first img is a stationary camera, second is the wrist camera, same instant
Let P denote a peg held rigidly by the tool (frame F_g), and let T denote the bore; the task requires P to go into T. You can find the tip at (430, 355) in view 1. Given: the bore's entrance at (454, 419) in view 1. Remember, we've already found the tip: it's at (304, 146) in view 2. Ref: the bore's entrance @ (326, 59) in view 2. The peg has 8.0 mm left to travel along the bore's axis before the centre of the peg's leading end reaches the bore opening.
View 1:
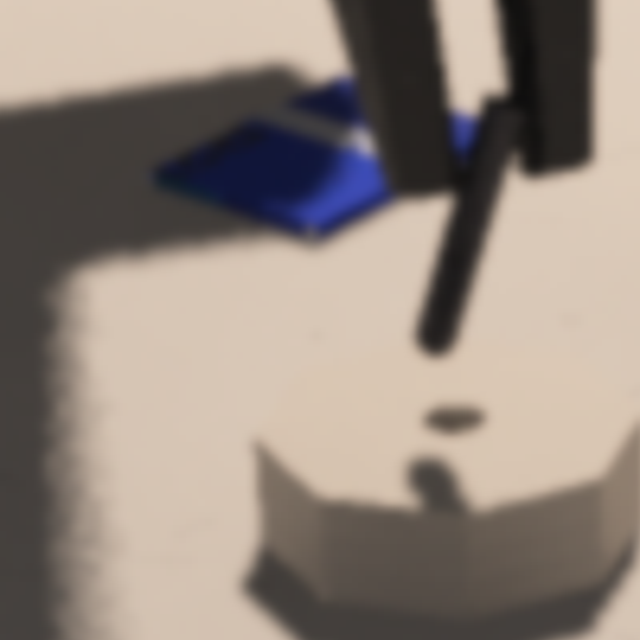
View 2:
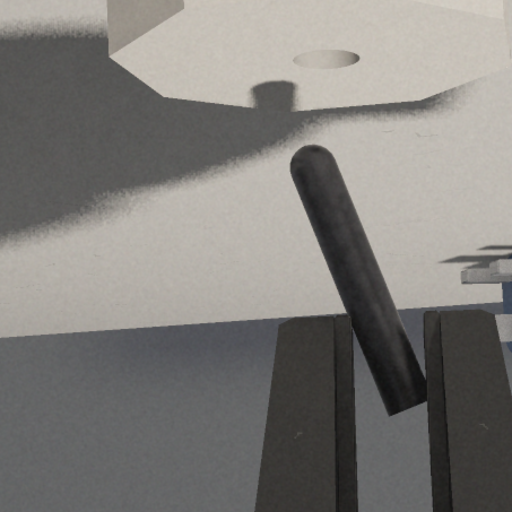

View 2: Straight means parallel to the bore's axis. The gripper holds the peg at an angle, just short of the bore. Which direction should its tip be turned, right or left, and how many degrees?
Right, 19 degrees

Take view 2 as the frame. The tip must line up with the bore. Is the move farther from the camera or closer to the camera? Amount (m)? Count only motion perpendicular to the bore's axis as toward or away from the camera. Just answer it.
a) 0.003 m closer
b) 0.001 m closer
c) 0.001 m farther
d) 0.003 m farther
b

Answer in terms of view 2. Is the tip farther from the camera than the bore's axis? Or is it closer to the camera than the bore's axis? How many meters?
farther, 0.001 m
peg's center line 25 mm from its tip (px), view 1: (500, 116)
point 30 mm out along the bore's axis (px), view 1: (441, 136)
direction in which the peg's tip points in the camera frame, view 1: [-0.29, 0.84, 0.46]
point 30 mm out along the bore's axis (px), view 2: (343, 378)
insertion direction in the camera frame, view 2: [-0.06, -0.99, 0.08]
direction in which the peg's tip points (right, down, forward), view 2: [-0.38, -0.92, 0.07]
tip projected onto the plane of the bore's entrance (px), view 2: (300, 64)
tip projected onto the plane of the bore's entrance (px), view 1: (433, 429)
